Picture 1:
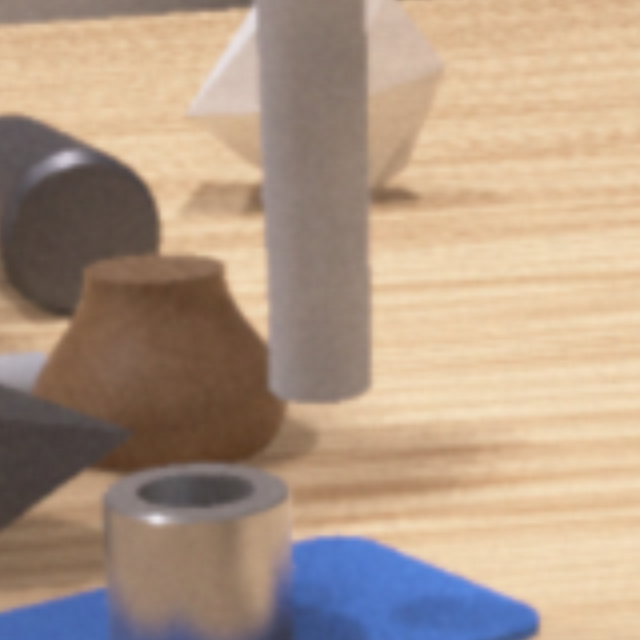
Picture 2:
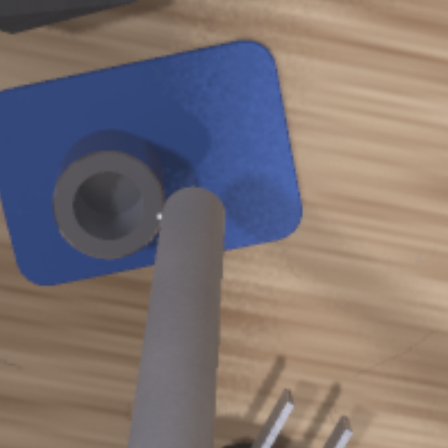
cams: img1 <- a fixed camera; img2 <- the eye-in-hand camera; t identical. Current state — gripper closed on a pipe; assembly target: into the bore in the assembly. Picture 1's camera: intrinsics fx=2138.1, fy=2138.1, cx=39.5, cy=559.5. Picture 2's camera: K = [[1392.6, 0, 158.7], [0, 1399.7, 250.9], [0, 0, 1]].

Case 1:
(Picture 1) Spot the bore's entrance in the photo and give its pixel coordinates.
(196, 490)
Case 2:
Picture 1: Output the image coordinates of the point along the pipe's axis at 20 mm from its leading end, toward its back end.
(316, 203)
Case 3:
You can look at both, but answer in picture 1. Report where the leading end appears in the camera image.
(321, 384)
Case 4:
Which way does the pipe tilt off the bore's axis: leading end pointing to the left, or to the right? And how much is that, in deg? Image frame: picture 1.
1 deg right
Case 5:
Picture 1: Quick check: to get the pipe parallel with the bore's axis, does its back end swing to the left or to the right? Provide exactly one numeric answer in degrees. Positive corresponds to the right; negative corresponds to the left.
+1
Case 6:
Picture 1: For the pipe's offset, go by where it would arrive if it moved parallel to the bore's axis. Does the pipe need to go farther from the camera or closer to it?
Closer to the camera, by 6 mm.
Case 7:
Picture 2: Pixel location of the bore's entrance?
(108, 206)
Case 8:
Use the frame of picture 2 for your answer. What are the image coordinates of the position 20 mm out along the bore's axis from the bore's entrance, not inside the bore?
(104, 240)
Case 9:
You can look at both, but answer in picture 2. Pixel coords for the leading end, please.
(193, 215)
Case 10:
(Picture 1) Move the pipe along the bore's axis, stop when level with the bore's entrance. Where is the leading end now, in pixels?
(323, 469)
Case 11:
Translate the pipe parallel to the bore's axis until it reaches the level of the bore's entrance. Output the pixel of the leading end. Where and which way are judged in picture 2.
(192, 200)
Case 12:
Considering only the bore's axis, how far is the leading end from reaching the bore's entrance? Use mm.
9 mm
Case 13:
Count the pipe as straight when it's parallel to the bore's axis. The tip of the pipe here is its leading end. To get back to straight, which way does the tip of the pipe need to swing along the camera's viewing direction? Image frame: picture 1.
Toward the camera
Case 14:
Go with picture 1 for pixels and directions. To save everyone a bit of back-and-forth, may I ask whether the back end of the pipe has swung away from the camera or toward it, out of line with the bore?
Toward
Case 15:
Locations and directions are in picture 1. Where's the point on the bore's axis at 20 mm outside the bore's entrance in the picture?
(189, 304)
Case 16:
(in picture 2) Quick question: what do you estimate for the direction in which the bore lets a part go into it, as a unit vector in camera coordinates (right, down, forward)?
[0.00, -0.31, 0.95]
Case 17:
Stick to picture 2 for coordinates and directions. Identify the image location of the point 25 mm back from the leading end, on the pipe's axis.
(187, 282)
